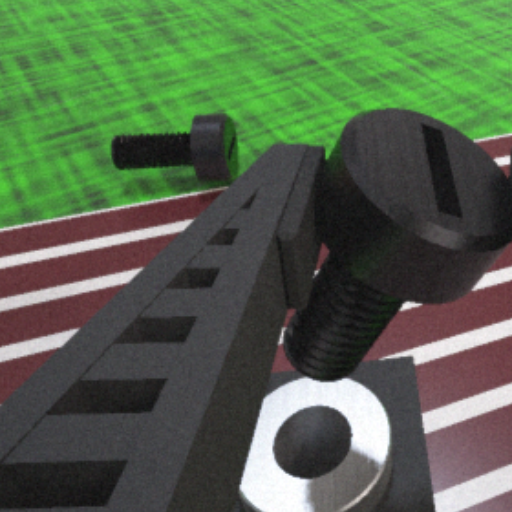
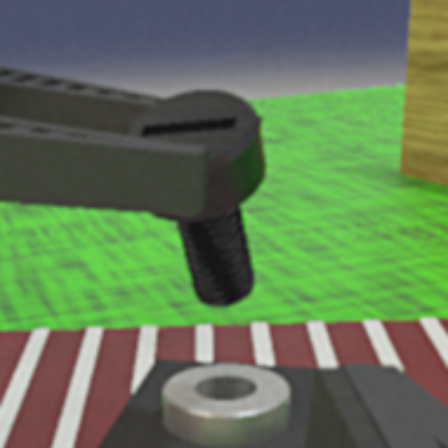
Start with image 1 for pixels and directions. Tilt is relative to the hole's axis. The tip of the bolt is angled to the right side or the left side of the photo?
It is angled to the left side.
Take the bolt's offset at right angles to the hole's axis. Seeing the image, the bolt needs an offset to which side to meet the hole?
The left
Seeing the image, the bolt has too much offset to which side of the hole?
The right
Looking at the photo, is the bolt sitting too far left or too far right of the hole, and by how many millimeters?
Too far right, 3.5 mm
